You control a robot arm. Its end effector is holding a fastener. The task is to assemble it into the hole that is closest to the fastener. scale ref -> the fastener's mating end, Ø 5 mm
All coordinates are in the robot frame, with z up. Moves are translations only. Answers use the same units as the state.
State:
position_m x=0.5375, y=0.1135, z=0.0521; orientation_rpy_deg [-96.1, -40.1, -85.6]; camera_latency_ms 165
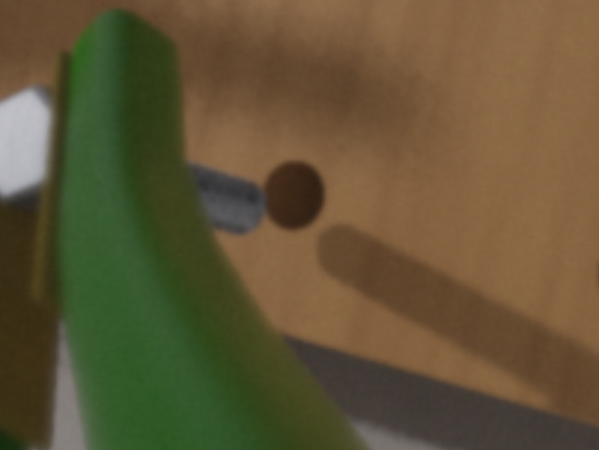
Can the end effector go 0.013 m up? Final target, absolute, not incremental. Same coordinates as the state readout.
x=0.5375, y=0.1135, z=0.0651
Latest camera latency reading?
165 ms
